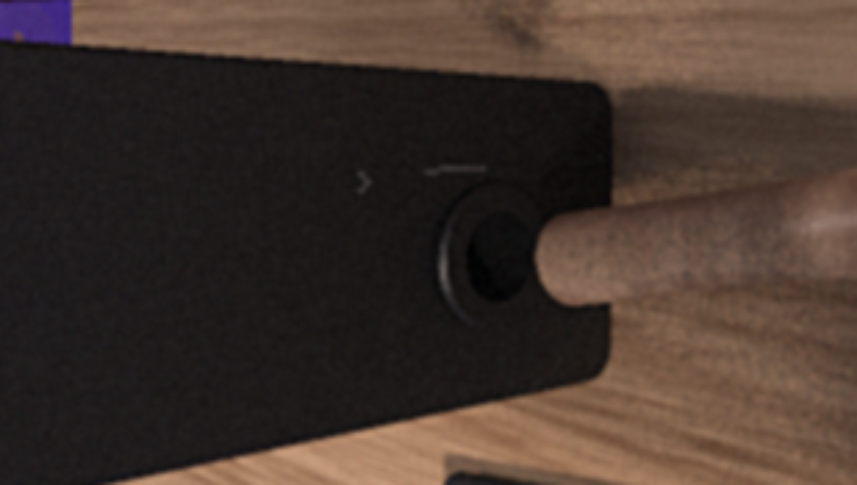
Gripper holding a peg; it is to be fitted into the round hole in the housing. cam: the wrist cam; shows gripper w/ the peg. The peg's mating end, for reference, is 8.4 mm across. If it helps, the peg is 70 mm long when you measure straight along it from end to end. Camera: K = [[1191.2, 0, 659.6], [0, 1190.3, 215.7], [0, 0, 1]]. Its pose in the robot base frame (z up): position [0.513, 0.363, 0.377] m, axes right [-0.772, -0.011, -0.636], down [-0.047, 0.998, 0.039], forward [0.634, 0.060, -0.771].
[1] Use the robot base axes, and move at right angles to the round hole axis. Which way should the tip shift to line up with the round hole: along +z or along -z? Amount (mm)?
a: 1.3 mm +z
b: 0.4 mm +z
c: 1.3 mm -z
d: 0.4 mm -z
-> c
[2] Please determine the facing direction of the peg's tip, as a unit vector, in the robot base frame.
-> [0.99, 0.16, -0.05]
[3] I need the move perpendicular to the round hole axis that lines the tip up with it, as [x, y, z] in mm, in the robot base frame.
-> [0.0, 0.7, -1.3]
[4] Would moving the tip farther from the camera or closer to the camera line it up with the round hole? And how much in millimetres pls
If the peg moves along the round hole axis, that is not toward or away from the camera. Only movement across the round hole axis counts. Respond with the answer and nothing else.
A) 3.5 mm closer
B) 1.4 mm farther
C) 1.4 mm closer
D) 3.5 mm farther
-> B
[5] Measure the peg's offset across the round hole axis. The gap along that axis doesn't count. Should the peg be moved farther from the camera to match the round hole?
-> Yes
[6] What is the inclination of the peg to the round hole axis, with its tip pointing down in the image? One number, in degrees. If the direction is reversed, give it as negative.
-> 8
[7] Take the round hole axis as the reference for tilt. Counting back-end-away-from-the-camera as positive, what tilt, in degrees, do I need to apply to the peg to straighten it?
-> 4 degrees
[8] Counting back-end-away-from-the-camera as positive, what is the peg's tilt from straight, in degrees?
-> -4 degrees
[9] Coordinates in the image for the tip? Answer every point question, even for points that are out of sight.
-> [571, 259]
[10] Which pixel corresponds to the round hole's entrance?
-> [500, 257]
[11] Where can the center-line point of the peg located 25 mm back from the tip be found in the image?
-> [788, 233]
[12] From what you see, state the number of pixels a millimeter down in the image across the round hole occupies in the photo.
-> 10.1
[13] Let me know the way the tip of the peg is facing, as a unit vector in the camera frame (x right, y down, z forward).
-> [-0.73, 0.11, 0.67]
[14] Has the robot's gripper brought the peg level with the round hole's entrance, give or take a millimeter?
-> No
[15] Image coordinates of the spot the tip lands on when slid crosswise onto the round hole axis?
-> [581, 265]
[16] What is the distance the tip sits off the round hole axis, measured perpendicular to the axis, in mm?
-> 1.5 mm
